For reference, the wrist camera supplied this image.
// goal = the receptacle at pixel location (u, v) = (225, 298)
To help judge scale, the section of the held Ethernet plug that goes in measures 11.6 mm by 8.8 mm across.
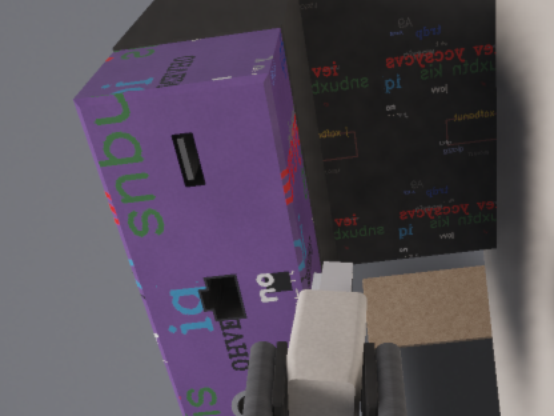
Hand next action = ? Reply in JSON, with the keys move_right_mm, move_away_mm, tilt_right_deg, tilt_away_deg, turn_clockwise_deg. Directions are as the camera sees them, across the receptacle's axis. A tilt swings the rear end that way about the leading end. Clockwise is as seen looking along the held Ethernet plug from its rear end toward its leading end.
{"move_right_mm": -26.2, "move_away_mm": 14.7, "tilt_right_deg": 4, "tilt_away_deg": -5, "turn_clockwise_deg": -9}
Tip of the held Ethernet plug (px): (338, 282)
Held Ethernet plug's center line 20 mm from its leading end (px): (330, 338)
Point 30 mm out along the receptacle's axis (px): (208, 373)
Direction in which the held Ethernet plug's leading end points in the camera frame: [0.08, -0.66, 0.75]
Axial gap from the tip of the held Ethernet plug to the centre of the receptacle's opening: 10 mm
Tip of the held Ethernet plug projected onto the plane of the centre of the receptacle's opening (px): (338, 261)
